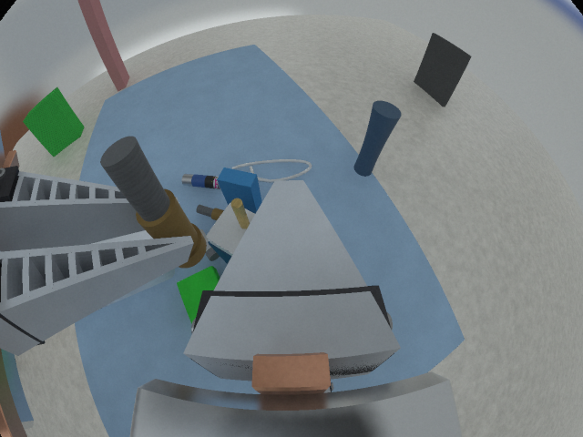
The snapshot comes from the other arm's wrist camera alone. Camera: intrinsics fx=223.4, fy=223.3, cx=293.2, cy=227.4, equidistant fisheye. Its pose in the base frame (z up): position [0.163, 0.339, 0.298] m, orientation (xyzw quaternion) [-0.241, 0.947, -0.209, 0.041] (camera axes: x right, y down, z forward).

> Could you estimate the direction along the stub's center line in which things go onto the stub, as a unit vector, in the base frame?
[0.00, 0.00, -1.00]
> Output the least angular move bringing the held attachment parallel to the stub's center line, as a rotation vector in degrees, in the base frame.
[-6, -2, 0]
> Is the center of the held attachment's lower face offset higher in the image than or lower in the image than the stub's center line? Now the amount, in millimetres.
60.3 mm lower
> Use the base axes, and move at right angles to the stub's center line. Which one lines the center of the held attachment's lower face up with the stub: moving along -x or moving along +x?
+x
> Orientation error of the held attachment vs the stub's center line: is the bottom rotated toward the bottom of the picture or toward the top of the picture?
Down
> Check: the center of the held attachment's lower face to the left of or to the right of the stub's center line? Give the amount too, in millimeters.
8.4 mm left
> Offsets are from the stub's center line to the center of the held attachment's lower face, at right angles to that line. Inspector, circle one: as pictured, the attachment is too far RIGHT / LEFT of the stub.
Left
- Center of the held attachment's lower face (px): (187, 248)
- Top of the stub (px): (236, 202)
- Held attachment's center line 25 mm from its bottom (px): (167, 223)
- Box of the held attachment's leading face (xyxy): [169, 230, 206, 268]
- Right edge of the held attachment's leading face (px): (206, 249)
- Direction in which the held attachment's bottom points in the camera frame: [-0.04, 0.51, 0.86]
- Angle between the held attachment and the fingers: 58°
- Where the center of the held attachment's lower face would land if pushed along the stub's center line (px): (217, 273)
